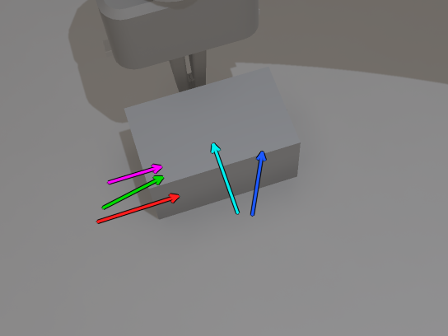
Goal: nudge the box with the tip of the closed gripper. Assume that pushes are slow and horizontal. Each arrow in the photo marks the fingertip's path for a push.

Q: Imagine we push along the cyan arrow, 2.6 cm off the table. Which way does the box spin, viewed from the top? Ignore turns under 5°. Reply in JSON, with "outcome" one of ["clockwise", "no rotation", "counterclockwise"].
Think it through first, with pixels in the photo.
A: The push goes from [237, 212] to [213, 144].
In the photo, it goes mostly up.
The center of mass is at [213, 143].
The push's line passes through the center of mass.
Pushing up, through the center of mass, slides it with almost no turn.
Answer: {"outcome": "no rotation"}
